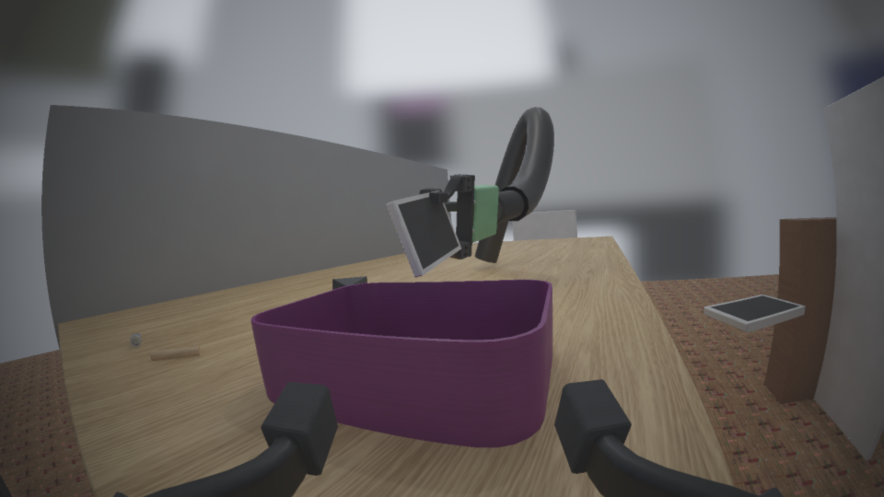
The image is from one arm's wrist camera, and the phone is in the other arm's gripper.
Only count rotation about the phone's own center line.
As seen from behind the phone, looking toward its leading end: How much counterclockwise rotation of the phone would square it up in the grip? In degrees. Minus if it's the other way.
24
